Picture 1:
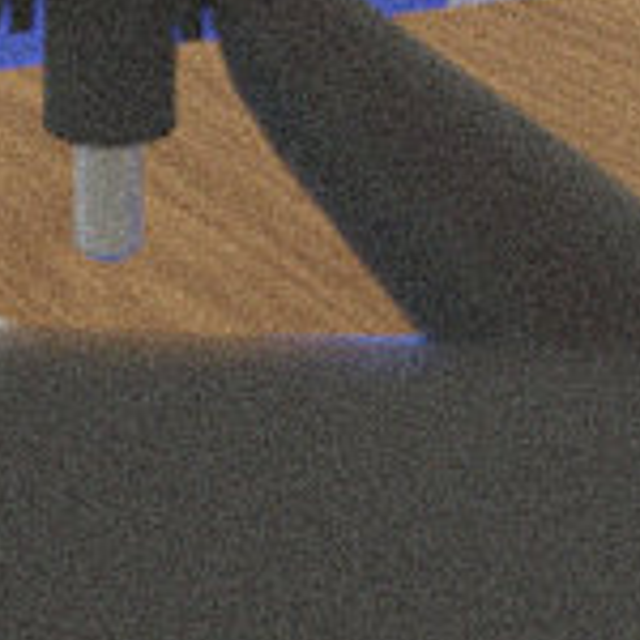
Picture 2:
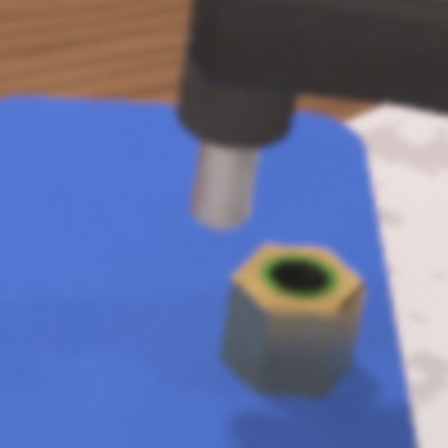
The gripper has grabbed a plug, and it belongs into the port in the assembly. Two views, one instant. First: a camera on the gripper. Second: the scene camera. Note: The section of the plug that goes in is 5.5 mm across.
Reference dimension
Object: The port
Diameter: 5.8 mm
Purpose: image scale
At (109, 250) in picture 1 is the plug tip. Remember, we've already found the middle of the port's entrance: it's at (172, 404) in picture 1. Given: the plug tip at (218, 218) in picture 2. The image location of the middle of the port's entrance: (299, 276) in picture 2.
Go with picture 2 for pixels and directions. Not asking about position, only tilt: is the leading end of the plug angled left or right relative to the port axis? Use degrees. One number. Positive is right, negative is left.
-0.2

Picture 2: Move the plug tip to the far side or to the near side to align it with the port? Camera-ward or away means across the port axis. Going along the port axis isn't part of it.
Far side

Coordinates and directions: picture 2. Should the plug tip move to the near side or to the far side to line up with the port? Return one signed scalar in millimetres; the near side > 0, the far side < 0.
-5.8

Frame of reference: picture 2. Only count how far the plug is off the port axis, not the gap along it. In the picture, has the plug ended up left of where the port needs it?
Yes

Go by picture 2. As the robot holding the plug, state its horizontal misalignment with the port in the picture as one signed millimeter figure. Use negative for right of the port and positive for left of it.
+8.2 mm

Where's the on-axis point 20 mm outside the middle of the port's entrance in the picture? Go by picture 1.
(185, 165)

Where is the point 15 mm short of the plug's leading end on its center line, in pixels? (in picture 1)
(109, 76)

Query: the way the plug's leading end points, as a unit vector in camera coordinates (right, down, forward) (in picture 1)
[0.00, 0.96, 0.27]

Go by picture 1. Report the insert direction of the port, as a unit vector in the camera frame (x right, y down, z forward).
[-0.04, 0.96, 0.26]

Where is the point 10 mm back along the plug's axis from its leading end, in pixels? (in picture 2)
(232, 126)

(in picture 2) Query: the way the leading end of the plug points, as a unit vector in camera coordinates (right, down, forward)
[-0.07, 0.72, 0.69]

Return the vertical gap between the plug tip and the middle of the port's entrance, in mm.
8.7

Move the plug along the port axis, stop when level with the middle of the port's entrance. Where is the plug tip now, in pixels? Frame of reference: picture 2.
(206, 297)

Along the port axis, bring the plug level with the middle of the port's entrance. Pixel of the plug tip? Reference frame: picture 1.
(104, 348)
